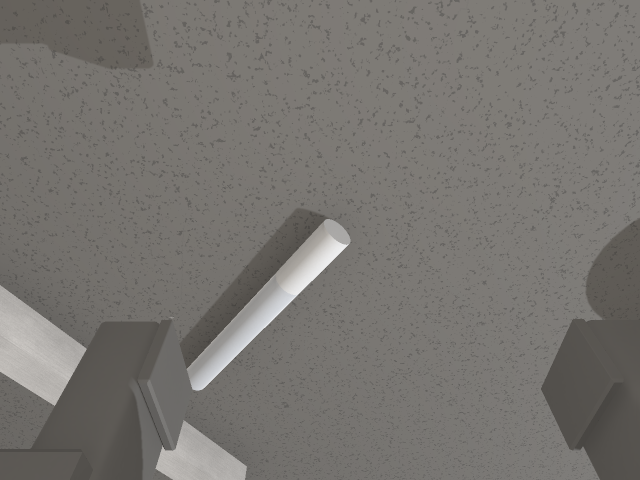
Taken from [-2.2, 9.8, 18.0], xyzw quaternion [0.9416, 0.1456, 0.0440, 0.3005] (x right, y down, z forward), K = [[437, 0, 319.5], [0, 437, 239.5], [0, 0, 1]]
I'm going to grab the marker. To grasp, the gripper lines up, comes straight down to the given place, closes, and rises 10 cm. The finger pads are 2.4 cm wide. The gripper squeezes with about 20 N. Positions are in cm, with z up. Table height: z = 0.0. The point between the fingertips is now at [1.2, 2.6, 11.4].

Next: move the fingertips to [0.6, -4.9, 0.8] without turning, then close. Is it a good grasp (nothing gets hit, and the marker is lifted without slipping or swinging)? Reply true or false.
true

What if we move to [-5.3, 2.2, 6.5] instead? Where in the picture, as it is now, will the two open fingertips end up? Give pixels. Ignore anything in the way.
[6, 188] and [287, 187]

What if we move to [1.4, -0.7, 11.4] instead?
[177, 434] and [490, 434]

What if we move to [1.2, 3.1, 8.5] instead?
[213, 260] and [520, 259]

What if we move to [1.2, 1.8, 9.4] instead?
[199, 314] and [504, 314]
